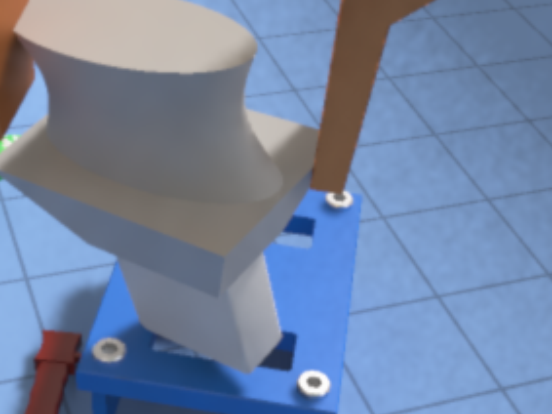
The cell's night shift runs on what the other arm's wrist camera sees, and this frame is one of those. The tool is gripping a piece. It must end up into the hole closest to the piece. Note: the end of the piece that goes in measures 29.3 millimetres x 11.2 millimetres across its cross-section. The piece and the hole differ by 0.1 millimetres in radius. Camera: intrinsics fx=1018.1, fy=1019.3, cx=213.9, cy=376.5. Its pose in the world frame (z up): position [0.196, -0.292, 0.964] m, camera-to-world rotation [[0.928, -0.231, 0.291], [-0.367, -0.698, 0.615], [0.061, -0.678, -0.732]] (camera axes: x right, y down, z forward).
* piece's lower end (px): (210,333)
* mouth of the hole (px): (223,340)
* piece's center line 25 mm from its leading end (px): (182,240)
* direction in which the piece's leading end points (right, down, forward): [0.20, 0.65, 0.73]
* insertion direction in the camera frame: [-0.06, 0.68, 0.73]
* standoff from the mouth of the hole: 3.9 mm
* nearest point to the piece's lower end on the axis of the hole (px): (225,327)
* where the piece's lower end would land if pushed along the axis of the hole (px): (209,346)
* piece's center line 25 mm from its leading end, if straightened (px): (218,236)
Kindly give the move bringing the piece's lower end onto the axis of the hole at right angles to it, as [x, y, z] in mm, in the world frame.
[3.5, 0.6, 0.0]
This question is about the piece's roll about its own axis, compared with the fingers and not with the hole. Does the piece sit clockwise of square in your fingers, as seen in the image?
Yes
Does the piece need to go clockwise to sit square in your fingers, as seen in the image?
No
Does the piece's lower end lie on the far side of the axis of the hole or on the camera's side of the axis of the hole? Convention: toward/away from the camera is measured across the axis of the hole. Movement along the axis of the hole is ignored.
camera's side
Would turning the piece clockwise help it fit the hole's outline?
No.
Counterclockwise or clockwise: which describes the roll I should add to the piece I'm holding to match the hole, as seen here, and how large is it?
Counterclockwise, 29°.
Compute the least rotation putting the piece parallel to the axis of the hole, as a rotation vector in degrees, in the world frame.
[5, 14, 0]
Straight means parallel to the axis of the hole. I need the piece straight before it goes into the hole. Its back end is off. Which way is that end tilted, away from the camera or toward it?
Toward the camera.
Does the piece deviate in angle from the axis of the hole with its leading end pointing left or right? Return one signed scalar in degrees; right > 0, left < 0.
15
